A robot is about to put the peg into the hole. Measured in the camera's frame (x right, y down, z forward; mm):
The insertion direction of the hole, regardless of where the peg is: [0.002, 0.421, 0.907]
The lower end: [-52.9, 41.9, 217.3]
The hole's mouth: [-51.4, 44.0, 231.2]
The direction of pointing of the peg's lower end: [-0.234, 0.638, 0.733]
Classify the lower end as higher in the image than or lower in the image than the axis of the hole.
lower

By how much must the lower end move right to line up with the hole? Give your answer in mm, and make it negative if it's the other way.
+1.4

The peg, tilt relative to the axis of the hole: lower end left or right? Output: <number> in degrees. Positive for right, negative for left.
-13.6

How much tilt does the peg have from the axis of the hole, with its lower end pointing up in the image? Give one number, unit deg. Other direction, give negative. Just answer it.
-15.7
